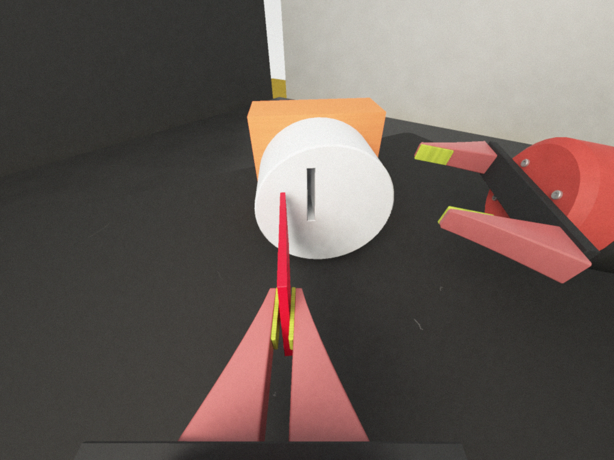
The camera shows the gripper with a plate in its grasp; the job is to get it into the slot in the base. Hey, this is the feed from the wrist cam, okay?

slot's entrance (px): (311, 196)
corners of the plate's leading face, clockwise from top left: (280, 192), (285, 192), (288, 243), (284, 243)
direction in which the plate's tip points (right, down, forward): [-0.09, -0.50, 0.86]
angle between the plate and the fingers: 15°
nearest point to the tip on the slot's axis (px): (312, 203)
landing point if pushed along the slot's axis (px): (284, 212)
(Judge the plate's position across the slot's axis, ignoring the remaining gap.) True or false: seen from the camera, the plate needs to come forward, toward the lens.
True
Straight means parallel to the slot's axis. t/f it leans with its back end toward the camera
true
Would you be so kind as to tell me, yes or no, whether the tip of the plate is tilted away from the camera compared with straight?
Yes
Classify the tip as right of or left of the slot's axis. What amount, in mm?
21.1 mm left
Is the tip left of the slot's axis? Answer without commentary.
yes
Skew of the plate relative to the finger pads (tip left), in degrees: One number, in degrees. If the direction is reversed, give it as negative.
5
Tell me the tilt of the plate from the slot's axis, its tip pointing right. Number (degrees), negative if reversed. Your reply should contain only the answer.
-1
